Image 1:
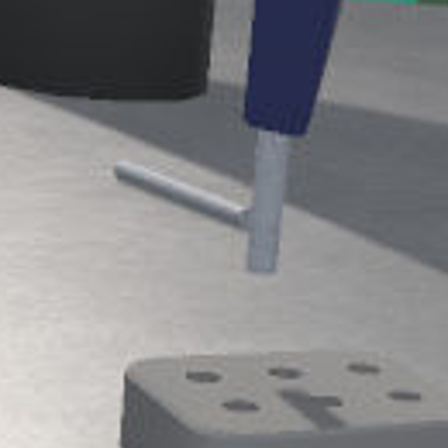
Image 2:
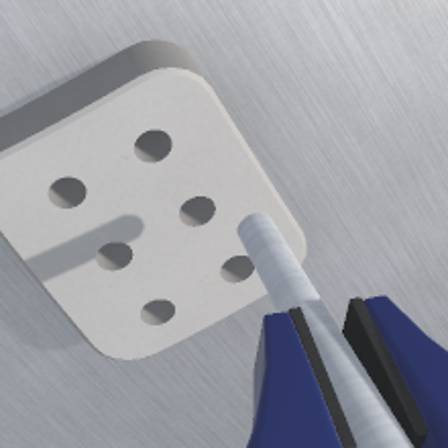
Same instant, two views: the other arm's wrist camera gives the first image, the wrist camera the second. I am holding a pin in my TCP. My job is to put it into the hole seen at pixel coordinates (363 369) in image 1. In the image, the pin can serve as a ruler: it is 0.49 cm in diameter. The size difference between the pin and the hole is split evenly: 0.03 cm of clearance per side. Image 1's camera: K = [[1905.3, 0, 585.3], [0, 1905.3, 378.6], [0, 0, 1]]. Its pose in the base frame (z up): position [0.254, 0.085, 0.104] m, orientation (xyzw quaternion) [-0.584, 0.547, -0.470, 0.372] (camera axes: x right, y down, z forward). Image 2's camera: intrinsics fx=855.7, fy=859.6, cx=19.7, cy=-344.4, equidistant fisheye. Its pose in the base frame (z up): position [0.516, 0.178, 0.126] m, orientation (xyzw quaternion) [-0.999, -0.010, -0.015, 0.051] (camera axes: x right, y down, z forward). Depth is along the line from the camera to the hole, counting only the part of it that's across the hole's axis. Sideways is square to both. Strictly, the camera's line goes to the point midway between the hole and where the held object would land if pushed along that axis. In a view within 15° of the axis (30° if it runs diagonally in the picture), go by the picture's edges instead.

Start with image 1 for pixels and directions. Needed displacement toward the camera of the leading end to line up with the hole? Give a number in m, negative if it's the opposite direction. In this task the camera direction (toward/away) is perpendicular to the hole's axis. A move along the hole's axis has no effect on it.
-0.0023
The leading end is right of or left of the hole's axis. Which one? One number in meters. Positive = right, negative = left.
-0.0180
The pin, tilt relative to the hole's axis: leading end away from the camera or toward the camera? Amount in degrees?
toward, 0.1°
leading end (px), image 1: (260, 270)
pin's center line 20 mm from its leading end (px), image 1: (273, 147)
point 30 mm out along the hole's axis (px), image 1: (384, 190)
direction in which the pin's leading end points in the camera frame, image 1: [-0.15, 0.95, 0.28]
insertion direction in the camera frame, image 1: [-0.14, 0.95, 0.28]
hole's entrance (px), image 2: (237, 269)
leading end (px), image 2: (255, 227)
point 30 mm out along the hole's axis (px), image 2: (295, 388)
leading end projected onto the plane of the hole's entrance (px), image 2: (226, 176)
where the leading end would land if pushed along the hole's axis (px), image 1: (252, 361)
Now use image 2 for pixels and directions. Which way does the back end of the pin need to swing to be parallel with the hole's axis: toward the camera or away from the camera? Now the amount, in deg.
toward, 0.3°
